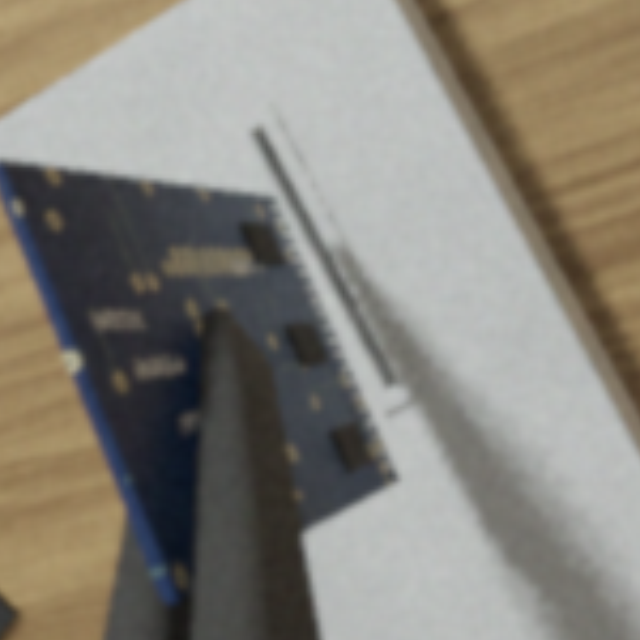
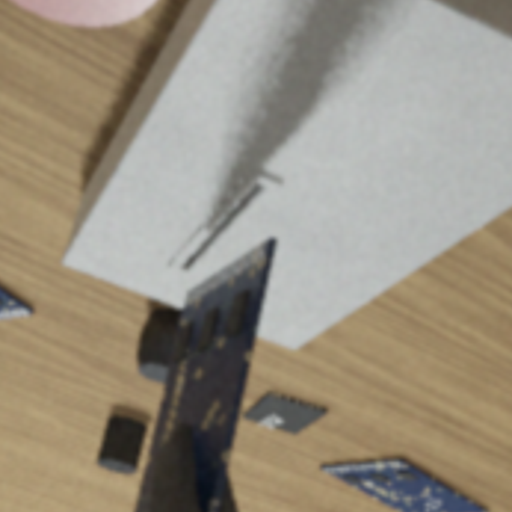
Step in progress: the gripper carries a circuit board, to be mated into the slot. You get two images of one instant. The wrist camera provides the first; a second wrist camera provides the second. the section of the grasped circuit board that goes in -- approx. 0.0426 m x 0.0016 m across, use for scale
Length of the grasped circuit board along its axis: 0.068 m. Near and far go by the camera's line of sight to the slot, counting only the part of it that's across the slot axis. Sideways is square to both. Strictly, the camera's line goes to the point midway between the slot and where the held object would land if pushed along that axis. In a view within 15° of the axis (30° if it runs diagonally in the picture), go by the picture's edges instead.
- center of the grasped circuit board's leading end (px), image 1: (332, 337)
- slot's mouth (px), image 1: (324, 258)
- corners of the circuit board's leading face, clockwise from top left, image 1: (266, 202), (276, 197), (401, 479), (390, 483)
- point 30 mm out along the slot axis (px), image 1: (265, 281)
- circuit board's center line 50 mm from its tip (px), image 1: (170, 362)
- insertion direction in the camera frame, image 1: [0.33, -0.12, 0.94]
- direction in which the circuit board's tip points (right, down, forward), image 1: [0.41, -0.01, 0.91]
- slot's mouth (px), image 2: (218, 231)
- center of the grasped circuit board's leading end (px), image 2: (228, 267)
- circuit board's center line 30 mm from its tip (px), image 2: (195, 406)
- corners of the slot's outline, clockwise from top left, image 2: (256, 184), (265, 187), (188, 271), (180, 268)
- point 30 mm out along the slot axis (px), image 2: (190, 352)
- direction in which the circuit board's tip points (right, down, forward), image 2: [0.23, -0.94, 0.26]
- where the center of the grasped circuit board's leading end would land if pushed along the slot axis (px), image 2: (240, 211)
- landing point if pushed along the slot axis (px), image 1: (354, 323)

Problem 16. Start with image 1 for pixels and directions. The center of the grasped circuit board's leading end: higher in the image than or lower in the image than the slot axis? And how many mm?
lower, 10.5 mm

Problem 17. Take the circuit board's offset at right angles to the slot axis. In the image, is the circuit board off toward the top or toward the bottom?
Bottom

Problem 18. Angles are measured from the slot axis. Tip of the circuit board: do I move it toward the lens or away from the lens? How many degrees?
Away from the lens, 2°

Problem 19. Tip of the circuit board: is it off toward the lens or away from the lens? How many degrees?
Toward the lens, 2°

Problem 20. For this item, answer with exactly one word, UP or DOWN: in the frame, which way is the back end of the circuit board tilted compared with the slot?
UP

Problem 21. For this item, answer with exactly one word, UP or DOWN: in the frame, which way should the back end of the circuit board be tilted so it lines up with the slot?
DOWN

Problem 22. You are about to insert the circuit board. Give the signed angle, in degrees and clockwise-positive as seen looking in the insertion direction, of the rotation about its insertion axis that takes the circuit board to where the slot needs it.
-2°

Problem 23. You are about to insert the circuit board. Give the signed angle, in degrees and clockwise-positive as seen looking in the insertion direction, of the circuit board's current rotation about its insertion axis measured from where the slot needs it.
+2°
